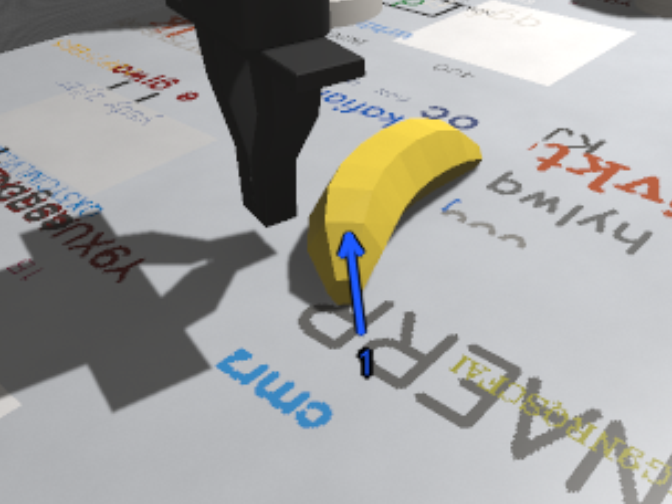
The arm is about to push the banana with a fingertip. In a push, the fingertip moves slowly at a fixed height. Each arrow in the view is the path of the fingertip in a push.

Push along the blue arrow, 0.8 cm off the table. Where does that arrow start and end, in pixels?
From [361, 331] to [348, 236]

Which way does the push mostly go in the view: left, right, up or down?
up

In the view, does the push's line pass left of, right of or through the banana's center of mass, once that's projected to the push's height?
Left of it

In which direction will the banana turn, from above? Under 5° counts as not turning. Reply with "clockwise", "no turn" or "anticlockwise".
clockwise
